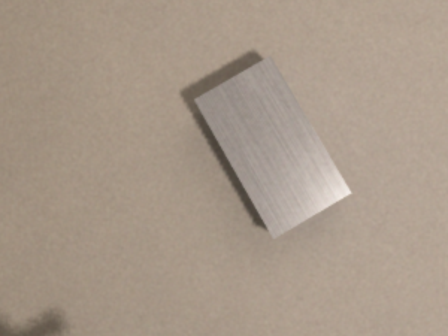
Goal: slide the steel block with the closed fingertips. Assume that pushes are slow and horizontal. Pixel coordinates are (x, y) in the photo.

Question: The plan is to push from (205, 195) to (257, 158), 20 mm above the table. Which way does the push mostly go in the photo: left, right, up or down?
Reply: right

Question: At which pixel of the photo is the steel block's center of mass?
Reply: (273, 147)

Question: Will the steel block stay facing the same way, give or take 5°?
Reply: Yes.
